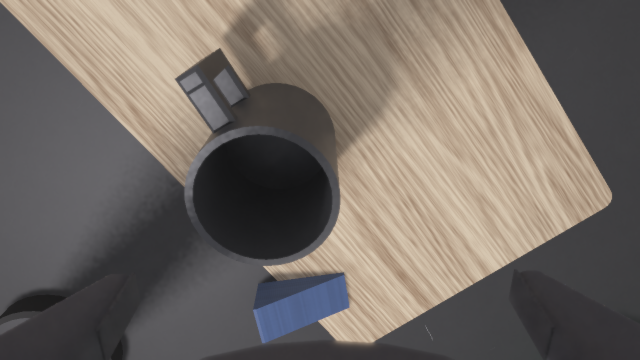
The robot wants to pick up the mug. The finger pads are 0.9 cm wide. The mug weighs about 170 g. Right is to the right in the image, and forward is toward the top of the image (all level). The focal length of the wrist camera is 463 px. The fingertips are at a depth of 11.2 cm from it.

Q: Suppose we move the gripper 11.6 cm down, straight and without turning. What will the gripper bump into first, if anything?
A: The mug

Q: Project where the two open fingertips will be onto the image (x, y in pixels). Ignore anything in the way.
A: [227, 134] and [418, 132]

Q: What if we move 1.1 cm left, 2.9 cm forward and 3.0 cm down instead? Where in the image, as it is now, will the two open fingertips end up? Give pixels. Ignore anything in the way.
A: [120, 134] and [447, 131]

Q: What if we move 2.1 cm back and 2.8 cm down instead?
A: [180, 287] and [466, 285]

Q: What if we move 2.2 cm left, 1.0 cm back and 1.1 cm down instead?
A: [79, 290] and [409, 288]

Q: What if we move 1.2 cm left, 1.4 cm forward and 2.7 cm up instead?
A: [2, 315] and [515, 312]

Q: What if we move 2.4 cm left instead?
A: [39, 287] and [411, 284]

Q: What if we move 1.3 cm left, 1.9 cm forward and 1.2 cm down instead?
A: [91, 196] and [453, 192]

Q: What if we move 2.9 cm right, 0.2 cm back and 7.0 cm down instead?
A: [279, 178] and [516, 176]
